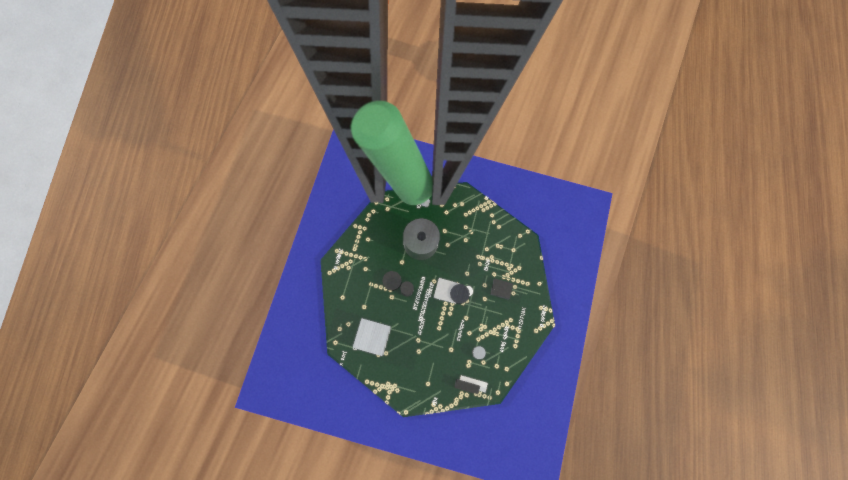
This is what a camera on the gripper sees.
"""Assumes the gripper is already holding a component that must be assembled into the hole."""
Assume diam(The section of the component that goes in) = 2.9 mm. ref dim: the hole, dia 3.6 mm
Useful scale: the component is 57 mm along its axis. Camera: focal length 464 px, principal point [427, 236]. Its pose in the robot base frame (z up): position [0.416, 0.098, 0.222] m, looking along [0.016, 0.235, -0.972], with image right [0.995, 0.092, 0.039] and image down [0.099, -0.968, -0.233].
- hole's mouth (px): [421, 236]
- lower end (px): [427, 205]

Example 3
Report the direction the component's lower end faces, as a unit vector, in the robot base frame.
[0.23, 0.01, -0.97]
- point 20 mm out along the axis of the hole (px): [423, 222]

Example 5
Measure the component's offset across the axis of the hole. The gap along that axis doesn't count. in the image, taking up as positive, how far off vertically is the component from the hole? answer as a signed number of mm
+3.3 mm

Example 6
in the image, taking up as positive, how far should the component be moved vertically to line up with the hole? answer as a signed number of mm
-3.3 mm

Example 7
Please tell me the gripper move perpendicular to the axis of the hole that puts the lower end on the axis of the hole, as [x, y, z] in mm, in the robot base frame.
[-0.9, -3.3, 0.0]

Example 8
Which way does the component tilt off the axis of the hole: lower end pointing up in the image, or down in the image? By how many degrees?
down, 1°

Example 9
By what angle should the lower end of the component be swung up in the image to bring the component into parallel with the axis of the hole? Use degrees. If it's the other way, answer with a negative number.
1

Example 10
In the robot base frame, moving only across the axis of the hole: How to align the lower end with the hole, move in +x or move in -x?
-x

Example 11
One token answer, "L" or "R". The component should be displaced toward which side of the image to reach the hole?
L

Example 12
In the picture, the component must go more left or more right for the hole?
More left

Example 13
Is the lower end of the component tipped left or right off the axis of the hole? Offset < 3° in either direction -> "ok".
right
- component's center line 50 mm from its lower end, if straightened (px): [436, 136]
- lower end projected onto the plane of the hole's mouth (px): [424, 227]

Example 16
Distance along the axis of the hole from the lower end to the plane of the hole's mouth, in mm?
Can't tell exactly when looking along the axis: roughly 18 to 36 mm. A look from the side would help.

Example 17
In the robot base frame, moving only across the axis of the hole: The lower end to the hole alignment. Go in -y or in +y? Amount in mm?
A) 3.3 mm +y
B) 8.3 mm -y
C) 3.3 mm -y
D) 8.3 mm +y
C
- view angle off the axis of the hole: 14°
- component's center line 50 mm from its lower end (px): [383, 135]
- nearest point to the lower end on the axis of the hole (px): [423, 215]
